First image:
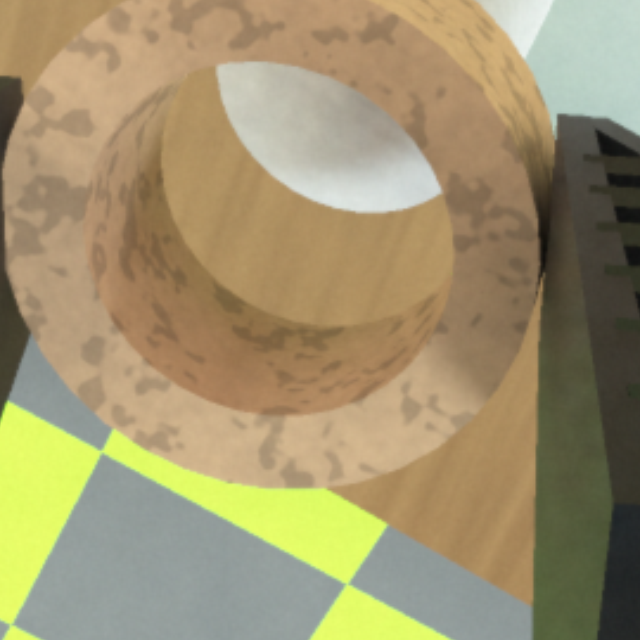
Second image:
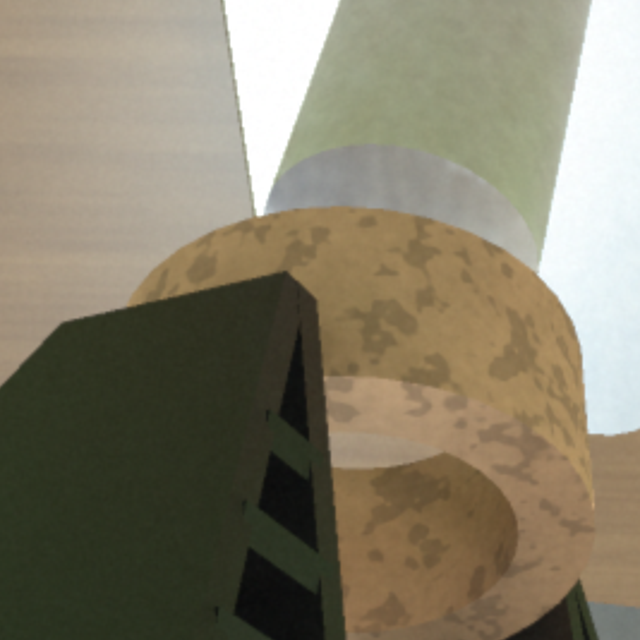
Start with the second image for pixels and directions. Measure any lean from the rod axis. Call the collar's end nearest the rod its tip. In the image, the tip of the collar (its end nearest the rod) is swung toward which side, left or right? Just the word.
left
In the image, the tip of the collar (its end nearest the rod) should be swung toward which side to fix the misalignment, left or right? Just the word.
right
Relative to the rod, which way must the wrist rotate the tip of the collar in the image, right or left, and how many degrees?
Right, 10 degrees
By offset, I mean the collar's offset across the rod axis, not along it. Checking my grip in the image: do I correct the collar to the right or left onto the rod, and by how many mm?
Right, 0.7 mm
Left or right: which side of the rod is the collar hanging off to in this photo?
left
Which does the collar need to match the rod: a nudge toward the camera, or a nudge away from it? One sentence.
It needs a nudge toward the camera.
